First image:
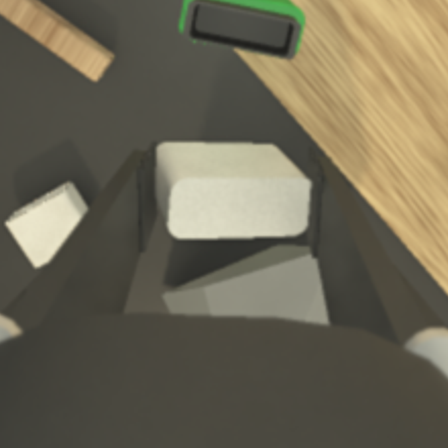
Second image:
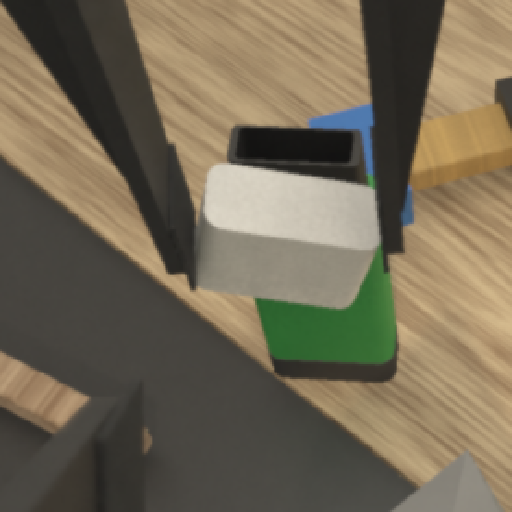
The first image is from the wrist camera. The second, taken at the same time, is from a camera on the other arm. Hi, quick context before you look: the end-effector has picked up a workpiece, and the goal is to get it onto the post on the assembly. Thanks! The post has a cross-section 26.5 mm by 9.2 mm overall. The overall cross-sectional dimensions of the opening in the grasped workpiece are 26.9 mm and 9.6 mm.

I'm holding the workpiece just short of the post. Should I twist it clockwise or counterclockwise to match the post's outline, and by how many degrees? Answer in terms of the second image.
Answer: Clockwise, 5 degrees.

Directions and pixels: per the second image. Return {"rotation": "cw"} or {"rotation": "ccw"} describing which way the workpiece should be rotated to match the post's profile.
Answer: {"rotation": "cw"}

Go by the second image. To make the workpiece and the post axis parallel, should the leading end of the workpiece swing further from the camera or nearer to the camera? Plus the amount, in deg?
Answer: 6° nearer

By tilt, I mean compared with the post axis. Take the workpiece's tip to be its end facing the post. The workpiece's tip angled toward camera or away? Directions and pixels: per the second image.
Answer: away

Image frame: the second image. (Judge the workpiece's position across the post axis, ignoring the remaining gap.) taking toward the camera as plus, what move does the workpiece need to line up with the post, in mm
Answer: -31.3 mm

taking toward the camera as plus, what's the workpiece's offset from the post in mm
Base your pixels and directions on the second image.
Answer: +31.3 mm

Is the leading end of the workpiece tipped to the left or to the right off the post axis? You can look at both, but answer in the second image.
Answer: left

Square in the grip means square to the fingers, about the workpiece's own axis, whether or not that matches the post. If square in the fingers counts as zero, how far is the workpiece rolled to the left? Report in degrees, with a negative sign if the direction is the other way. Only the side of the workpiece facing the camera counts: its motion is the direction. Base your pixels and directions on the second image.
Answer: 5

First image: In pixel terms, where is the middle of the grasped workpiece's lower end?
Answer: (216, 169)

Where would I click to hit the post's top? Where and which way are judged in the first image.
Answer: (241, 30)

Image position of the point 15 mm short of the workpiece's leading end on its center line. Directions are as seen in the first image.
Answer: (234, 195)

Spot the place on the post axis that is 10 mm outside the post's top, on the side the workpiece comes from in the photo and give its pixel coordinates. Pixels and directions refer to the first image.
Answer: (241, 35)

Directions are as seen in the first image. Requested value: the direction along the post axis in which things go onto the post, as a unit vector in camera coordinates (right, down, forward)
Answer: [-0.06, -0.31, 0.95]

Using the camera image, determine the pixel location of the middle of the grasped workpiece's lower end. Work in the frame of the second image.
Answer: (274, 269)

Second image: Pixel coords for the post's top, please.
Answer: (294, 145)

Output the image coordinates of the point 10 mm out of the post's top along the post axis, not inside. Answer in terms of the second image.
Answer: (288, 112)

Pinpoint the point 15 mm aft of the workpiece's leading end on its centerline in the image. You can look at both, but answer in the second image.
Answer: (288, 226)

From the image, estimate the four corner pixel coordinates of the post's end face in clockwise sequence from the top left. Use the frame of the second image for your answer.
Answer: (232, 124), (363, 129), (358, 166), (225, 160)

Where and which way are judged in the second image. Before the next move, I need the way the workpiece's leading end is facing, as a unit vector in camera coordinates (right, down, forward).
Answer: [-0.29, 0.40, 0.87]

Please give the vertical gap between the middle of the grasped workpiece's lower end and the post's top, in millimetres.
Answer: 4.8

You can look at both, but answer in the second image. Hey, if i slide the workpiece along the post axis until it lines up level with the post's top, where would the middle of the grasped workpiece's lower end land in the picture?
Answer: (277, 283)

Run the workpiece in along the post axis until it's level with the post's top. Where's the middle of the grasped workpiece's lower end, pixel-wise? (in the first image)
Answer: (217, 163)

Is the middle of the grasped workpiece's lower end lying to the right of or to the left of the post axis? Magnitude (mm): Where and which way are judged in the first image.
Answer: 6.4 mm left

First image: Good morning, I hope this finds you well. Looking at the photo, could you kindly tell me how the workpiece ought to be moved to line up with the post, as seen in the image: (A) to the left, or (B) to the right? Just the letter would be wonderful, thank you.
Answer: B

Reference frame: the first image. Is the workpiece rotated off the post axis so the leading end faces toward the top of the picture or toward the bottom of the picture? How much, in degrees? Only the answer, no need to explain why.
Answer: 4° up

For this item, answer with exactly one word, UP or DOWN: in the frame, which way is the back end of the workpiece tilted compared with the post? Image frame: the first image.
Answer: DOWN
